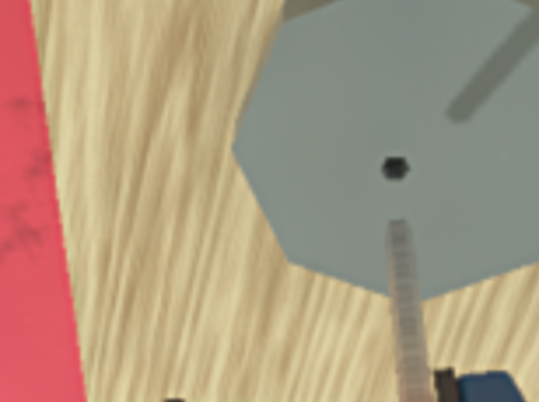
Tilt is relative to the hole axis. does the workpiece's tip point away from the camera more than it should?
yes
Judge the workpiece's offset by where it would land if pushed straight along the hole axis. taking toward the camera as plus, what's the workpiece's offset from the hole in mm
-3 mm
